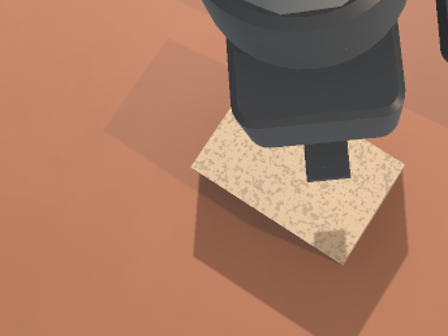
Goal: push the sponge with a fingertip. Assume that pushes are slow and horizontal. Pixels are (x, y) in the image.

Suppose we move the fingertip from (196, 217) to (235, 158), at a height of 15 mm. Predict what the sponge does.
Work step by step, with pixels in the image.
In the image, it goes mostly up.
The center of mass is at (299, 169).
The push's line passes left of the center of mass.
Pushing up, left of the center of mass, turns it clockwise.
Answer: It slides, and turns clockwise by about 20° (seen from above).
